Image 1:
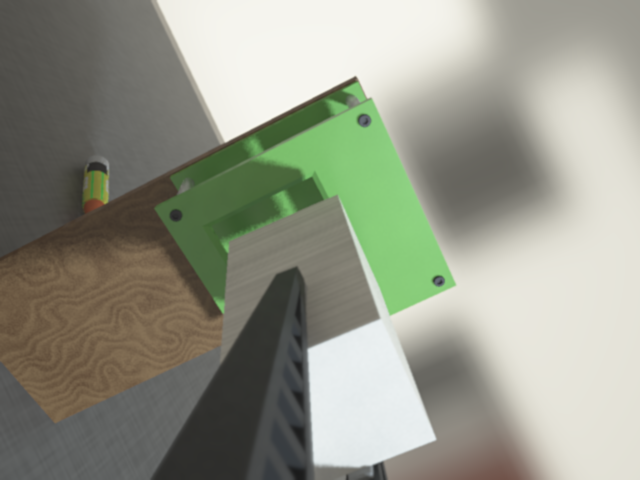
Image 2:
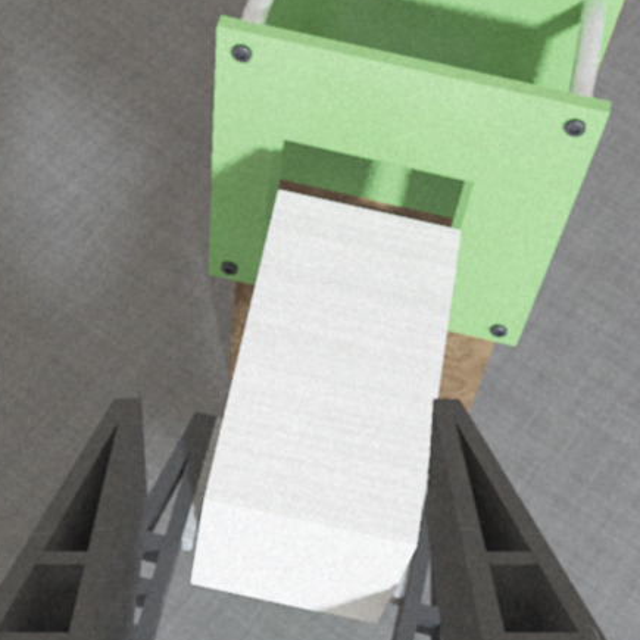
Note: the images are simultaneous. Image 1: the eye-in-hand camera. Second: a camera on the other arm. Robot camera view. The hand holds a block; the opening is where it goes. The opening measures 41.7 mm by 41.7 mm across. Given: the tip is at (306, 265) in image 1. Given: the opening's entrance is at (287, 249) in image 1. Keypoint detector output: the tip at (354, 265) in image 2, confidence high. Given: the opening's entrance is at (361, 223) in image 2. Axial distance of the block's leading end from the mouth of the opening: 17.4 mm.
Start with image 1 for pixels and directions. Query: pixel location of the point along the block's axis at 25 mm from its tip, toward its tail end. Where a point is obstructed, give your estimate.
(313, 303)

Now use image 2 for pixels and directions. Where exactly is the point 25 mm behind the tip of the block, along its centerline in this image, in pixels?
(336, 356)

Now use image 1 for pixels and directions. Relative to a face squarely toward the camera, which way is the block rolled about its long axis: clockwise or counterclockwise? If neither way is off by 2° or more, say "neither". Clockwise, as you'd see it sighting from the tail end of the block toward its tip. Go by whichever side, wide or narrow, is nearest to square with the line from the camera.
Counterclockwise

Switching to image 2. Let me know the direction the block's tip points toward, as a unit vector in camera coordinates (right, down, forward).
[0.18, -0.84, 0.52]

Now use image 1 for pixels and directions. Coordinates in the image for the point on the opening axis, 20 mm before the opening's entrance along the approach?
(288, 273)

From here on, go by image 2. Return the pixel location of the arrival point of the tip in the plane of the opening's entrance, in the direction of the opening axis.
(369, 207)

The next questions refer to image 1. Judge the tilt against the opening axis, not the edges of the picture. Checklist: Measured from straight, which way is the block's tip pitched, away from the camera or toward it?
The tip is pitched 3° toward the camera.

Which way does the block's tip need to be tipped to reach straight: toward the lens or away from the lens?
Away from the lens, by 3°.

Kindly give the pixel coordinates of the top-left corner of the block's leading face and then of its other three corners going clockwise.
(229, 241), (337, 194), (379, 287), (278, 329)

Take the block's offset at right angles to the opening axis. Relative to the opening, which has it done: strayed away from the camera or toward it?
toward

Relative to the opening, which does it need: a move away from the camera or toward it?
away

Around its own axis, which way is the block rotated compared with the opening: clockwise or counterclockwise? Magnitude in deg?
3° clockwise

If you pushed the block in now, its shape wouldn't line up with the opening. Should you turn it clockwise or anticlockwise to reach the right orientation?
Turn it anticlockwise.

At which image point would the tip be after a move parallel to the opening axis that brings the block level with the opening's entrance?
(304, 245)

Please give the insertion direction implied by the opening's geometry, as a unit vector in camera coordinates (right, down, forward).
[-0.07, -0.39, 0.92]

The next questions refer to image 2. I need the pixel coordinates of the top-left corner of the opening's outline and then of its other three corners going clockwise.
(281, 144), (464, 185), (432, 294), (270, 256)

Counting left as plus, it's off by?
-1 mm
